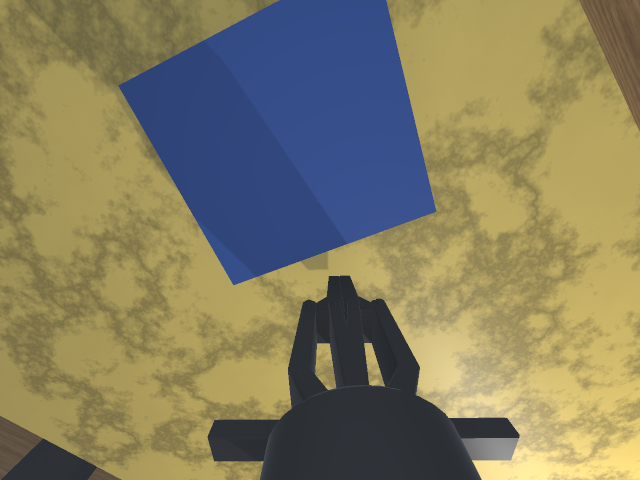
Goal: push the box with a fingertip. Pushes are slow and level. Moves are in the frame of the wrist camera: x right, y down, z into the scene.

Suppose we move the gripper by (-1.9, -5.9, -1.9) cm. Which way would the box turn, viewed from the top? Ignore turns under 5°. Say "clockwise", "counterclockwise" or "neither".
neither

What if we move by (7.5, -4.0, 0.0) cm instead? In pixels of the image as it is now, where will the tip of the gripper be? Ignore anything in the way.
(439, 237)
